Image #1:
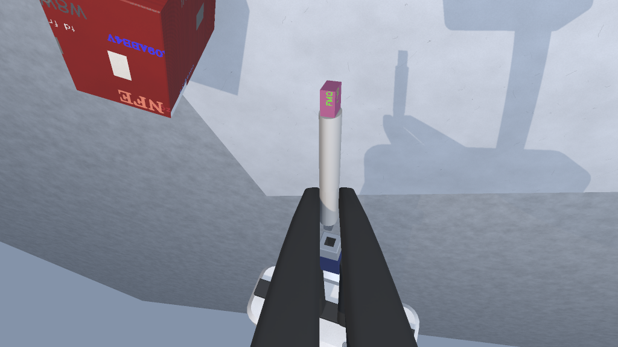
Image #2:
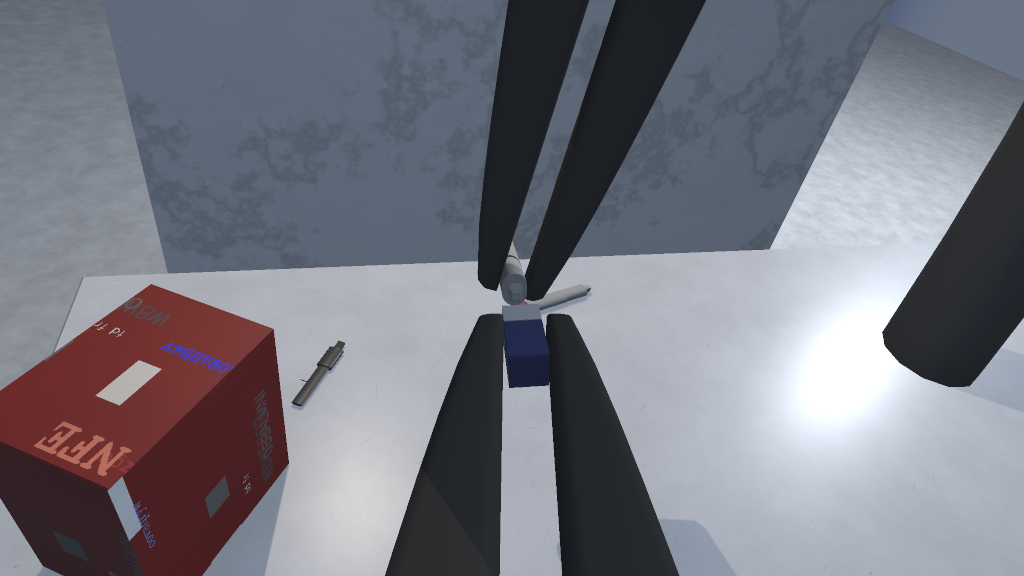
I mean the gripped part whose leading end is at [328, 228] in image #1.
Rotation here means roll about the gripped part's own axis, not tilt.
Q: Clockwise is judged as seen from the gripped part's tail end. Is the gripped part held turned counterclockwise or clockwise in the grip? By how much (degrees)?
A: Clockwise, 17 degrees
